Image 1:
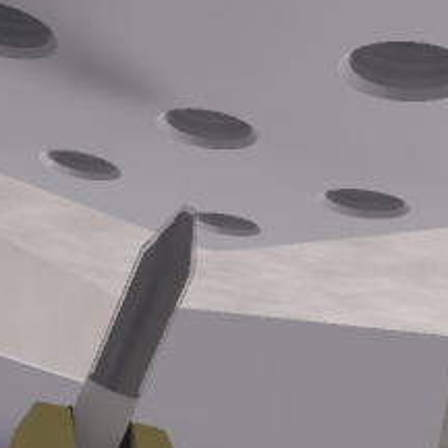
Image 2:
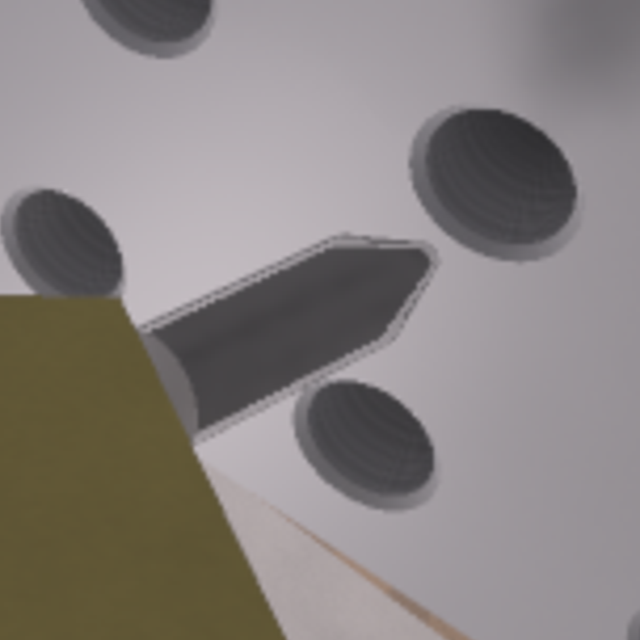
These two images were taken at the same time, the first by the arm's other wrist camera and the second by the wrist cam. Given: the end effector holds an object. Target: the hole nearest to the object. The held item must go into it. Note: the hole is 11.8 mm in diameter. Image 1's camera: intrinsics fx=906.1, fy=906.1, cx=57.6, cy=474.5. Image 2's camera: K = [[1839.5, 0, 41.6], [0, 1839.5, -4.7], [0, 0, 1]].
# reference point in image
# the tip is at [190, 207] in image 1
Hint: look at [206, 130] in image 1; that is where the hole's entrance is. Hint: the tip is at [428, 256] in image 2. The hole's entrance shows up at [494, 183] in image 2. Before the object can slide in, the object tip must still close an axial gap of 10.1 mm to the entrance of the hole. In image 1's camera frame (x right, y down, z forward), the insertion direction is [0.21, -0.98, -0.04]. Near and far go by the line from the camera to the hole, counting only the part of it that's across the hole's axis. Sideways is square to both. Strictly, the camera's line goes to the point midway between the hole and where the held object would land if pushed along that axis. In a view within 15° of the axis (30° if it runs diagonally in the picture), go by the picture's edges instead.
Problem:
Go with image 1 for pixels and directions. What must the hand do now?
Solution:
Tilt the object's tail end 12° right and 15° closer to the camera, pivoting on its tip. Then guide it straight in.
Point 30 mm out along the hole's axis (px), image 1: [159, 350]
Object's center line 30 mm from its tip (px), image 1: [104, 407]
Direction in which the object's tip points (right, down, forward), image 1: [0.37, -0.88, -0.30]
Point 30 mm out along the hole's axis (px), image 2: [319, 421]
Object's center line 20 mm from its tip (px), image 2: [227, 355]
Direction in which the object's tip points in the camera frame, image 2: [0.78, -0.24, 0.58]
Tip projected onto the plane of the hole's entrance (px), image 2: [481, 185]
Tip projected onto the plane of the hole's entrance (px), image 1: [206, 133]

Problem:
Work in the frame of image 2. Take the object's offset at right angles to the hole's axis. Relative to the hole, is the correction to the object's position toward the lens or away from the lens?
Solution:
Toward the lens

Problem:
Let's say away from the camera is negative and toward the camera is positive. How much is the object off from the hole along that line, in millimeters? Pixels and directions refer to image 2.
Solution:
-0.8 mm
